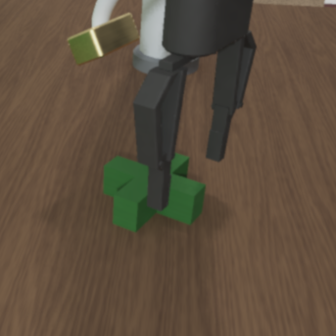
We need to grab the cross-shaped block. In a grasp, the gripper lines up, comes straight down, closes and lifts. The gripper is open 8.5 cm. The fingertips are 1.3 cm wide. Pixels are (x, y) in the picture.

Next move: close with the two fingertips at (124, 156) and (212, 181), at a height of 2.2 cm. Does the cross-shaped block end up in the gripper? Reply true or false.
true
